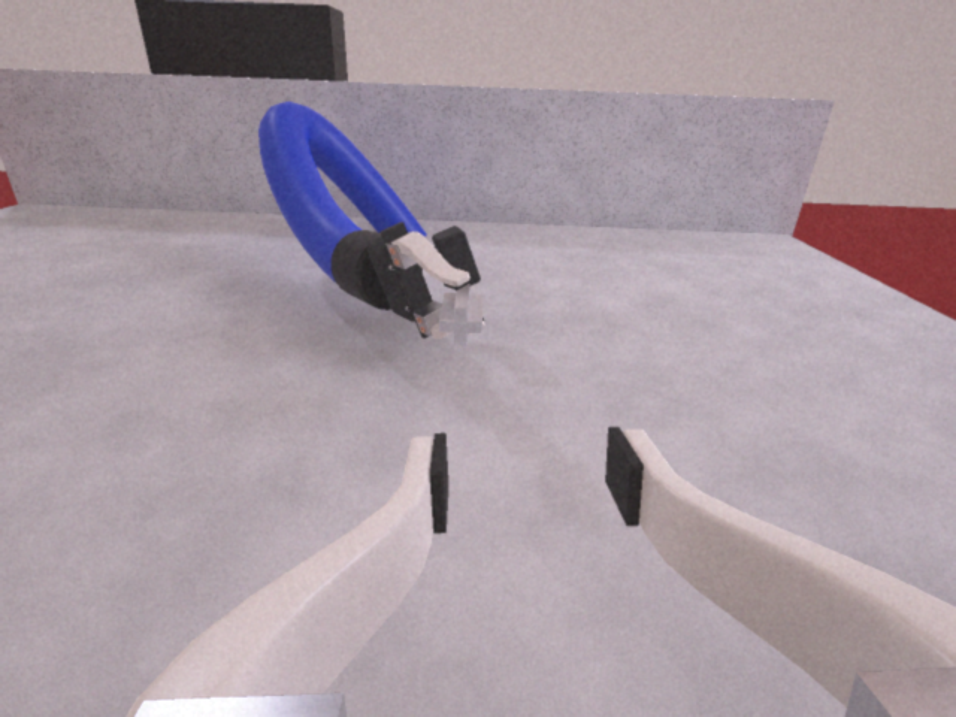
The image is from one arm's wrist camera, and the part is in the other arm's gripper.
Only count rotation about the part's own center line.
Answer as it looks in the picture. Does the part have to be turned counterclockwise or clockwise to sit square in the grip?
Counterclockwise
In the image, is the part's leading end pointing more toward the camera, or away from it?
Toward
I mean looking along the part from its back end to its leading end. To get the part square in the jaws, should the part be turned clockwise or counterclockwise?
Clockwise
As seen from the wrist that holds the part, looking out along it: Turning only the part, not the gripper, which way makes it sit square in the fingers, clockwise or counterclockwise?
Clockwise
